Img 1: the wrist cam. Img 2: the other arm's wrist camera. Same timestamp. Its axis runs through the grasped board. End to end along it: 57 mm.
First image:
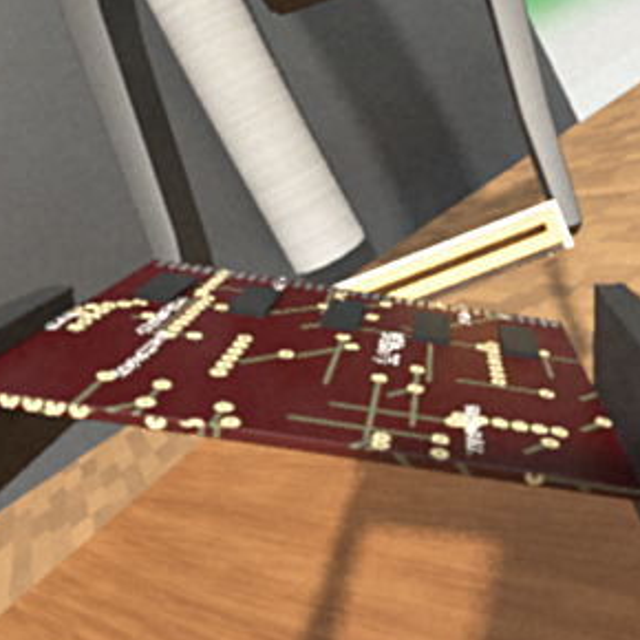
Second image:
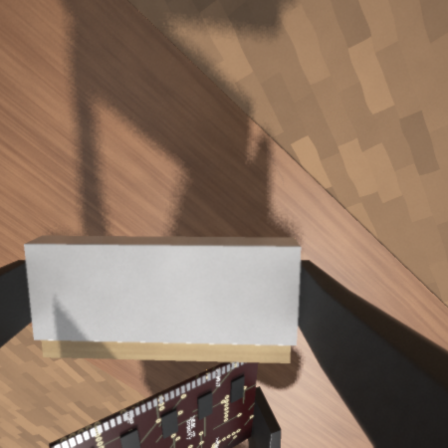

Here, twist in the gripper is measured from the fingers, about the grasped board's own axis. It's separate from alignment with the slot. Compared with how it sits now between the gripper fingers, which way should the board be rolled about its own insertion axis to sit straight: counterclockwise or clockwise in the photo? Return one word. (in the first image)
counterclockwise

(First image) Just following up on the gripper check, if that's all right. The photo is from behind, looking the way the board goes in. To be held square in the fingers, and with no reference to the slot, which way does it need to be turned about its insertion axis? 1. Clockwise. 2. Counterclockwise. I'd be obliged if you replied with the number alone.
2

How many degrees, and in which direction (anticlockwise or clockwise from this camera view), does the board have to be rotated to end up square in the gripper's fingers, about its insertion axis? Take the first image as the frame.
9°, anticlockwise

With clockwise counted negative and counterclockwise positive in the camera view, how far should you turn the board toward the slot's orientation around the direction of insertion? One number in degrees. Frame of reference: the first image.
+31°

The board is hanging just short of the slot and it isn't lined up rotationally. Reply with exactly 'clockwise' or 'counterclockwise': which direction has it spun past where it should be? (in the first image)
clockwise

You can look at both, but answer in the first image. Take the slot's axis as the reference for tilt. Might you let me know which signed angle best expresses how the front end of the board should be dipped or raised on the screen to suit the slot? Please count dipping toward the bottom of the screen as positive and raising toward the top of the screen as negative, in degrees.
+16°

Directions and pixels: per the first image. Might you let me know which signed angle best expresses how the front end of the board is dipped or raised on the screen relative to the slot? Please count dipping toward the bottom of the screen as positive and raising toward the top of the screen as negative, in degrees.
-16°

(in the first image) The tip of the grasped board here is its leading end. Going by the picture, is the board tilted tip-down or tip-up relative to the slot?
tip-up

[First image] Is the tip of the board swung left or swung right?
It's swung left.

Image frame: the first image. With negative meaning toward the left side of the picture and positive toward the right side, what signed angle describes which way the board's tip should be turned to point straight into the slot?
+5°

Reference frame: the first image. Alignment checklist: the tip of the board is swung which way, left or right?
left
